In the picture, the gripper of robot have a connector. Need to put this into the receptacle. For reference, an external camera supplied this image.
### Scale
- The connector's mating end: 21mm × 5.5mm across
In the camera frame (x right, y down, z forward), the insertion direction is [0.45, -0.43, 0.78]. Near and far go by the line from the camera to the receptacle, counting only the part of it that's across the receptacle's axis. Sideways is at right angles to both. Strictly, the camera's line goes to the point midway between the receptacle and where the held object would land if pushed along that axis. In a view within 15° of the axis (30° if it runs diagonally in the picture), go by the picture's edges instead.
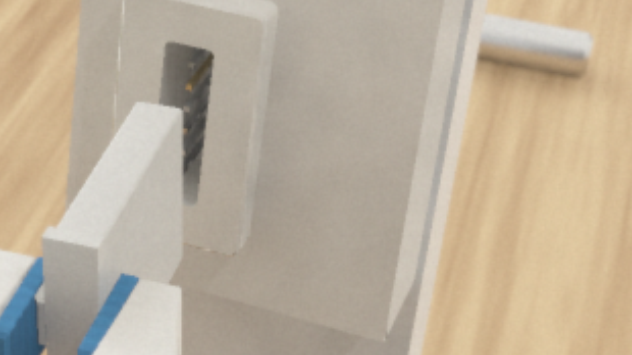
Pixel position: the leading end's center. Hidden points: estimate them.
[160, 181]

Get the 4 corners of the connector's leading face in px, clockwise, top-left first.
[136, 99], [183, 107], [182, 259], [138, 250]

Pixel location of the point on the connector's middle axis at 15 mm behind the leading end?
[116, 254]

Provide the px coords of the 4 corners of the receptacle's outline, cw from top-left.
[165, 39], [214, 51], [196, 208], [149, 195]

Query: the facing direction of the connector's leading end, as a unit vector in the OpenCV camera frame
[0.42, -0.51, 0.75]

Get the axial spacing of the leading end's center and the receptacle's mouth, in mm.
12

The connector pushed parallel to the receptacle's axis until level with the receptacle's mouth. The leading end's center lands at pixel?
[194, 134]

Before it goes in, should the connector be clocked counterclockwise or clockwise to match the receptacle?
clockwise

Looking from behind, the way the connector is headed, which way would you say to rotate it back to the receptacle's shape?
Clockwise.

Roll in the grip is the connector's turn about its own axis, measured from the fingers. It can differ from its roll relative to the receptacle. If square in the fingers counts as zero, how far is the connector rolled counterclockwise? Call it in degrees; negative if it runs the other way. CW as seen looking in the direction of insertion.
0

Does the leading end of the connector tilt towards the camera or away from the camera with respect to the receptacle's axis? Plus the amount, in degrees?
3° towards

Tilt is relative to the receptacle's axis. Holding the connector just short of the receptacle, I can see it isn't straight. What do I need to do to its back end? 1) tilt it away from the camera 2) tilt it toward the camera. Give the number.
2
